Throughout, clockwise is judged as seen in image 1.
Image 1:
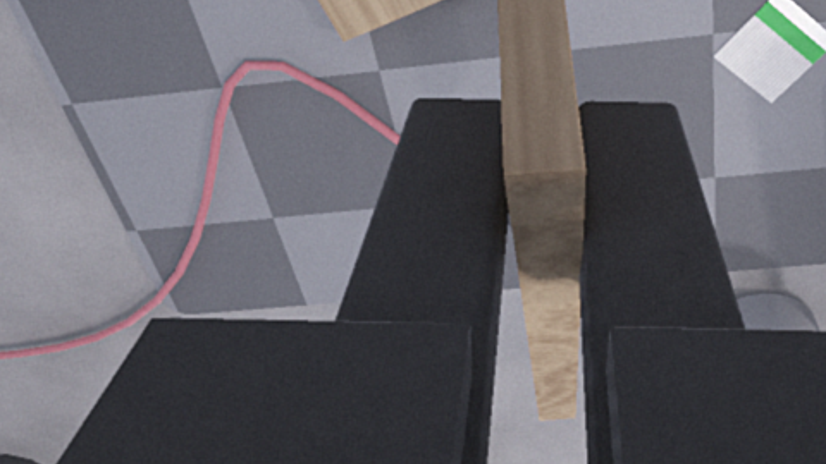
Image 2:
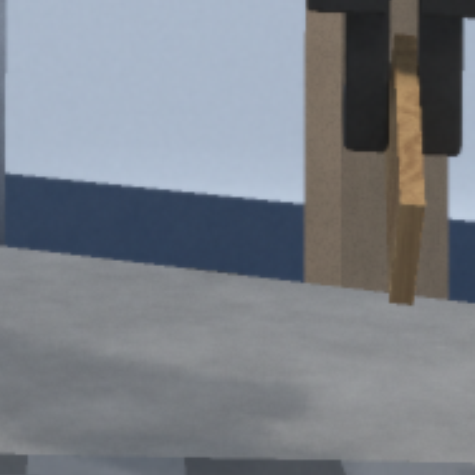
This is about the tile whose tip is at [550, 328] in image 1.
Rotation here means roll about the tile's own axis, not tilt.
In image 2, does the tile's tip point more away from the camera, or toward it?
toward
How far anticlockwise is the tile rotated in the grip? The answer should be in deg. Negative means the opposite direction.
+4.8
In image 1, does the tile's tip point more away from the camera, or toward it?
away
